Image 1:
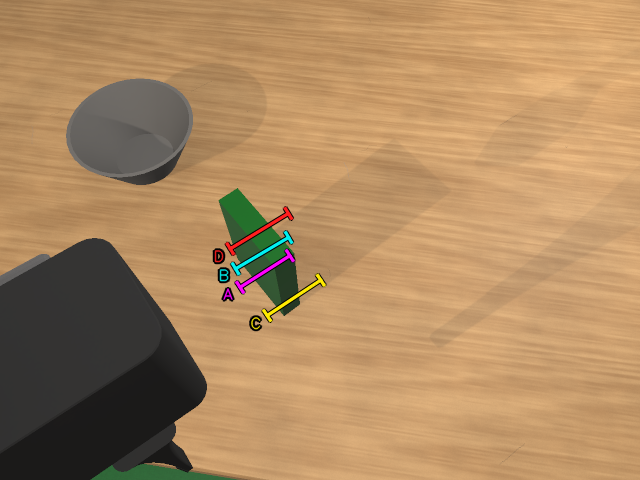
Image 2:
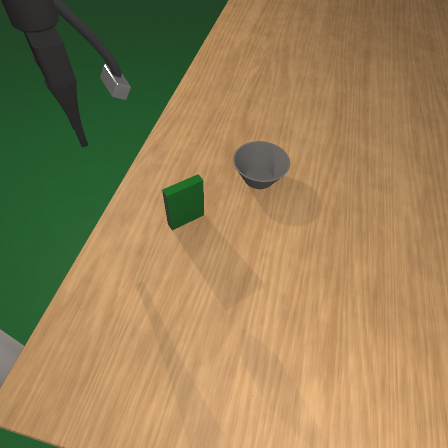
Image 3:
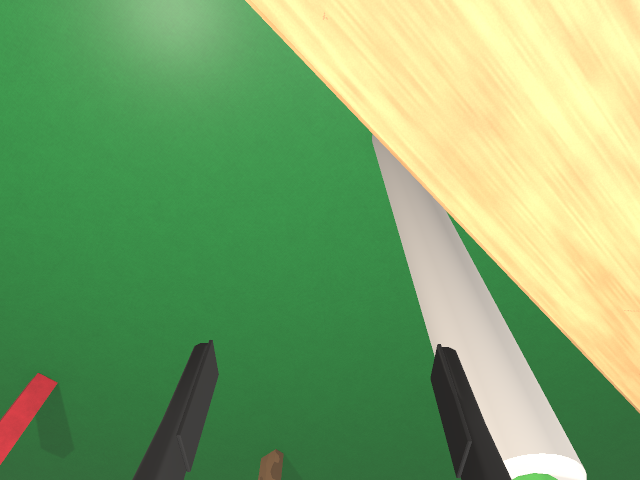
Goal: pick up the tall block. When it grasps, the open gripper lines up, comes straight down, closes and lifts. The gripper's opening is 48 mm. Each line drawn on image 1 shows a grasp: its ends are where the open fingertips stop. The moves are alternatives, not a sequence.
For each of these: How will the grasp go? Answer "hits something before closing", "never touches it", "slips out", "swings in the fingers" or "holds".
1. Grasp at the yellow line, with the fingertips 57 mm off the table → never touches it
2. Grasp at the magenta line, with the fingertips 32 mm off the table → holds
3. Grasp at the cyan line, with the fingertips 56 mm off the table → holds
